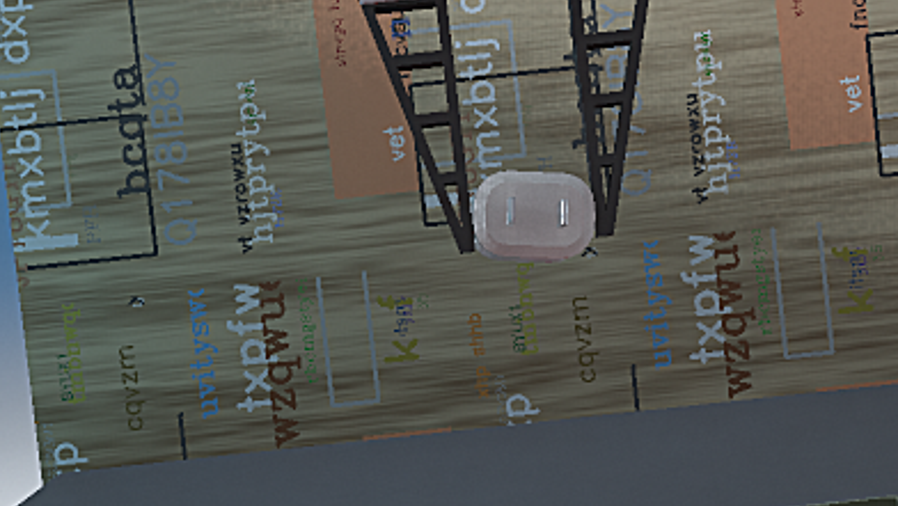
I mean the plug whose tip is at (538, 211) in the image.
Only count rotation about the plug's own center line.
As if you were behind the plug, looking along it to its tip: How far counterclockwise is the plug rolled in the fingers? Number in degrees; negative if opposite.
9
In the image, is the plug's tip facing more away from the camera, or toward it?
Toward
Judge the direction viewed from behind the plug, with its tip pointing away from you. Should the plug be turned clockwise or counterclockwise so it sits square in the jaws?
Clockwise
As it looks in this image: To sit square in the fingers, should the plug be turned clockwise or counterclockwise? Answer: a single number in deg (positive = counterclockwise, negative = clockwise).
9
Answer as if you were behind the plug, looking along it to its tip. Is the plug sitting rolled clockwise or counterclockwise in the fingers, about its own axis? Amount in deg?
9° counterclockwise
